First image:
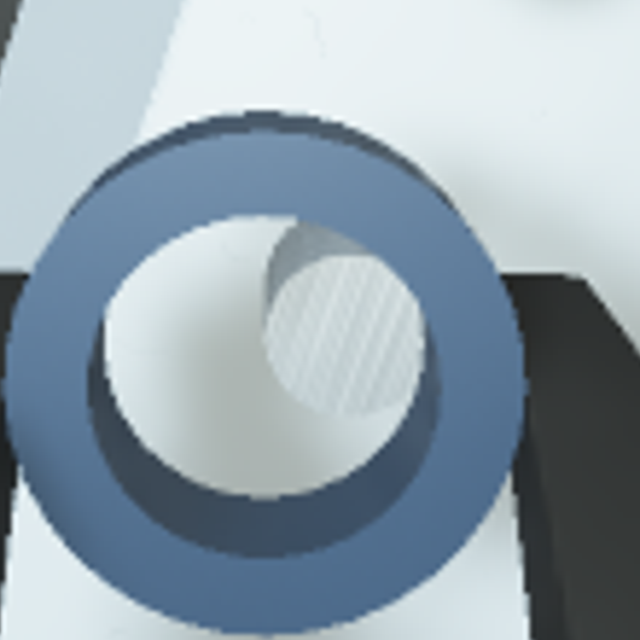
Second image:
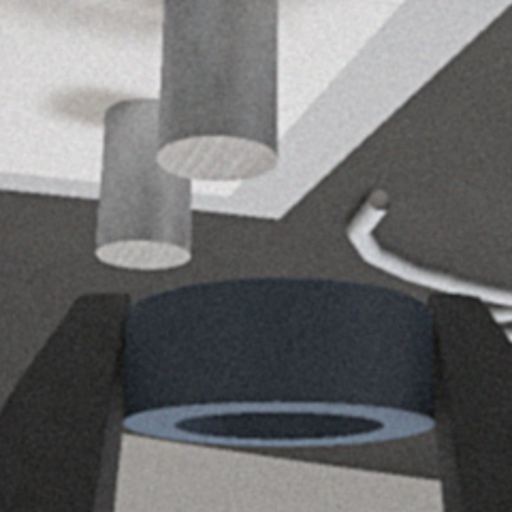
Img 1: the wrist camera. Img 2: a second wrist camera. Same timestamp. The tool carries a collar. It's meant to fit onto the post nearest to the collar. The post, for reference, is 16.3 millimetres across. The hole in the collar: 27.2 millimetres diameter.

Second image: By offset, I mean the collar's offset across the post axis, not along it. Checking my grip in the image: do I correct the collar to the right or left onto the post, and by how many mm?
Left, 8.4 mm
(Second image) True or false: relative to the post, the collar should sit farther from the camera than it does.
False
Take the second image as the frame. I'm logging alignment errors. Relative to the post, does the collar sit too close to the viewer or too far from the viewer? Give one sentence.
It sits too far from the viewer.
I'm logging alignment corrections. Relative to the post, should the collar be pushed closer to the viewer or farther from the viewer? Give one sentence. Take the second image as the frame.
It should be pushed closer to the viewer.
